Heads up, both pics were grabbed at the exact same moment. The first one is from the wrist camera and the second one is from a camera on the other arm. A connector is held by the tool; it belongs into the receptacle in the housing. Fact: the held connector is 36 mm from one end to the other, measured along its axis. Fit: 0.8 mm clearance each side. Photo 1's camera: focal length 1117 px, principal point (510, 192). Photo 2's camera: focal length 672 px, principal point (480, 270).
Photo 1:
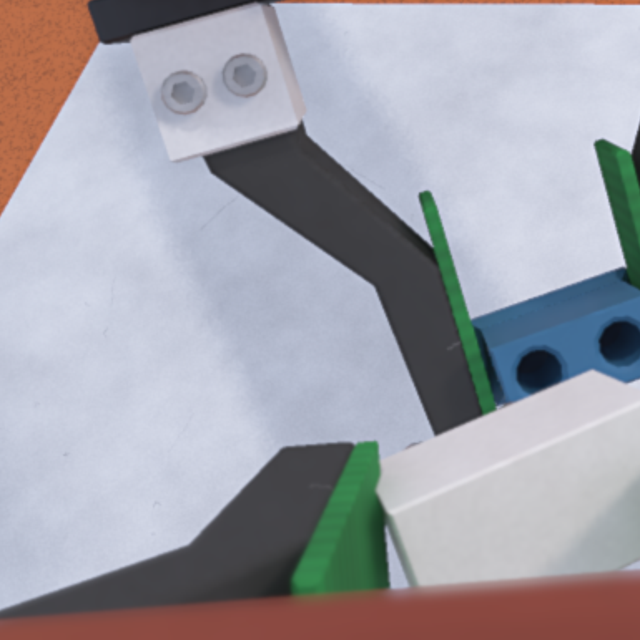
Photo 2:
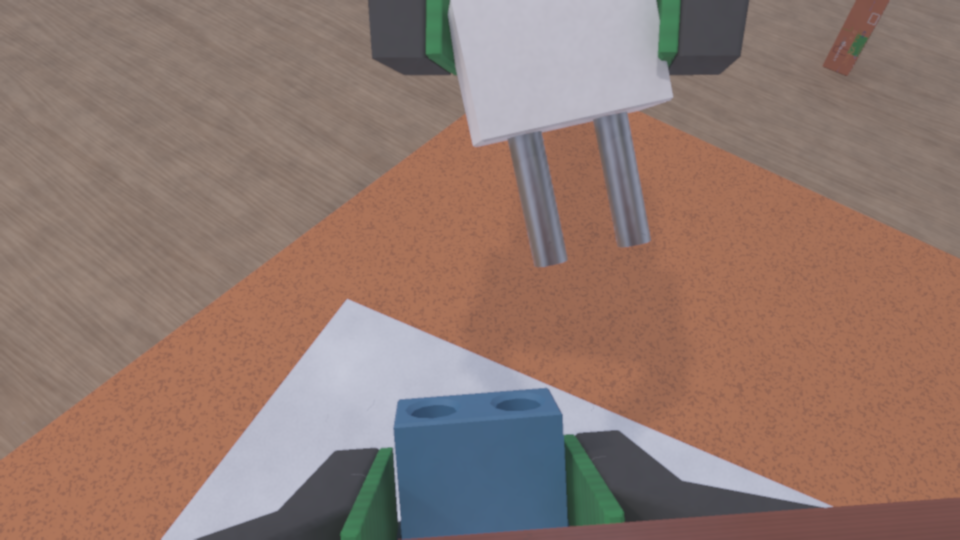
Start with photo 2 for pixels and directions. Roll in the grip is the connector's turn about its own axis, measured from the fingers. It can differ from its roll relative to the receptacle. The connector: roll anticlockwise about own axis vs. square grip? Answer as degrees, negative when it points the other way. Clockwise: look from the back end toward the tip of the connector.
16

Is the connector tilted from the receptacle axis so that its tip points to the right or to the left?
Right

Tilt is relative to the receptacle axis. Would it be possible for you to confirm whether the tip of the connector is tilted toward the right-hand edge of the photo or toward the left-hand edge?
It is tilted toward the right-hand edge.
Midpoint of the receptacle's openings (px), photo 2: (475, 404)
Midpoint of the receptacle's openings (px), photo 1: (581, 359)
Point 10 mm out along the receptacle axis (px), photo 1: (593, 372)
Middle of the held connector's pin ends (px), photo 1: (466, 441)
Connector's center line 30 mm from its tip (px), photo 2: (549, 34)

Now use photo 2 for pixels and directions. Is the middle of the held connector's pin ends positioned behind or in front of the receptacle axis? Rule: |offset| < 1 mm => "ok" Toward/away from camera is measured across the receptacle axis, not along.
Behind

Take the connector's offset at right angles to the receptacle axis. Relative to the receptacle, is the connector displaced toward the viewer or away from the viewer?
Away from the viewer
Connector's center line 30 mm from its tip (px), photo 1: (533, 506)
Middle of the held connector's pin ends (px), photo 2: (592, 253)
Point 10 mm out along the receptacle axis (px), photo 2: (471, 336)
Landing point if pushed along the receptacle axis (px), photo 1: (459, 404)
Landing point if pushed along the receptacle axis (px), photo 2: (597, 394)

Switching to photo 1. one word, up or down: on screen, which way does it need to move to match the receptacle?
up

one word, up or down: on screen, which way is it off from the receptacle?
down
